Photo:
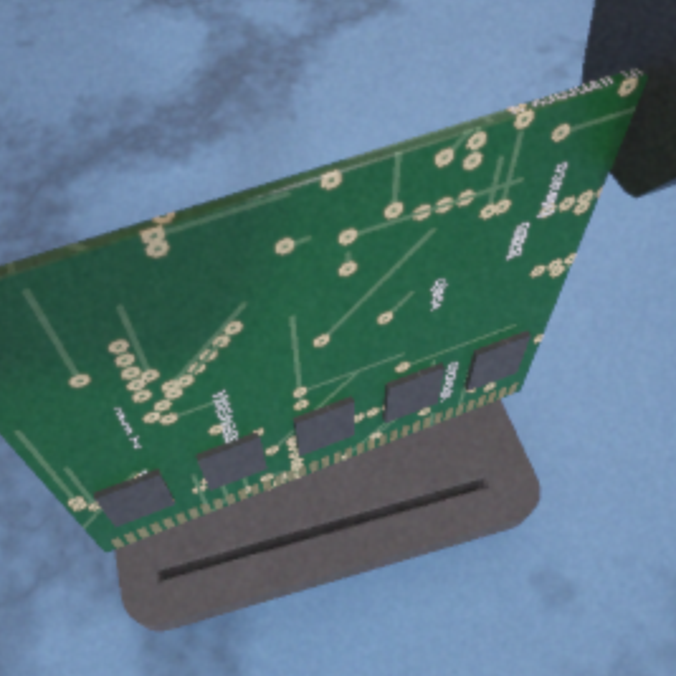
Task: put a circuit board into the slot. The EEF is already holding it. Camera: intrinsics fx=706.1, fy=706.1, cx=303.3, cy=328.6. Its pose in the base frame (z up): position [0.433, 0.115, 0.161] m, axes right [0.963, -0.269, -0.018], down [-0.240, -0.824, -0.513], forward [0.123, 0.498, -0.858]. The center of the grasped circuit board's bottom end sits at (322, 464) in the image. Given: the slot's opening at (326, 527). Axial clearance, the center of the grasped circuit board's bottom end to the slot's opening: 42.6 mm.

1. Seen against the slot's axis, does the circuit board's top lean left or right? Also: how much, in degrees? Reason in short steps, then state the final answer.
Lower end at (322, 464)
50 mm back along its center line: (310, 264)
If it were straight, that would be at (325, 292)
The difference has a component of 14.4 px left
At about 9.69 px/mm, that's 14.4 / 9.69 = 1.5 mm
Its top leans asin(1.5 / 50) = 2° that way, so its lower end points right
=> 2 degrees left
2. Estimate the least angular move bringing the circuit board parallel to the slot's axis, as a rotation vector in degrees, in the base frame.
[4, 1, 0]
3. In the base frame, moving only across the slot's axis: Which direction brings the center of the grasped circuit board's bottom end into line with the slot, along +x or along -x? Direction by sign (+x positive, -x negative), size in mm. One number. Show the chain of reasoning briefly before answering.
Move right ≈ 1.0 mm, along [0.96, -0.27, 0.00]
Move down in the image ≈ -1.2 mm, along [-0.27, -0.96, 0.00]
x: 1.0 × 0.96 + -1.2 × -0.27 = 1.3 mm
=> 1.3
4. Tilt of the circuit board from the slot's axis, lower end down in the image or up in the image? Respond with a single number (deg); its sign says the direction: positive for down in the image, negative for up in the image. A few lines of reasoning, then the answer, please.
Lower end at (322, 464)
50 mm back along its center line: (310, 264)
If it were straight, that would be at (325, 292)
The difference has a component of 28.9 px up in the image
At about 7.96 px/mm, that's 28.9 / 7.96 = 3.6 mm
Its top leans asin(3.6 / 50) = 4° that way, so its lower end points down in the image
=> 4
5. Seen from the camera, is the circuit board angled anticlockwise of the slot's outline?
Yes
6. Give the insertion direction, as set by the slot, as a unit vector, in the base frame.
[0.00, 0.00, -1.00]
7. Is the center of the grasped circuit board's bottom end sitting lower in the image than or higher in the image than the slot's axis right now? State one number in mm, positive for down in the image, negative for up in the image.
1.2
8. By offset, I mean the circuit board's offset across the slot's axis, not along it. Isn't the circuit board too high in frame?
No
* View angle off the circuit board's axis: 24 degrees
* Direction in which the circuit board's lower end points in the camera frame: [0.05, 0.57, 0.82]
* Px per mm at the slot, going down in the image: 4.7
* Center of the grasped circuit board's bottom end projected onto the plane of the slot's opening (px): (321, 533)
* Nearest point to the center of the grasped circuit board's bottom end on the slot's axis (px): (328, 456)
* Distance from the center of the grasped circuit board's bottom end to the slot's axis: 1.6 mm
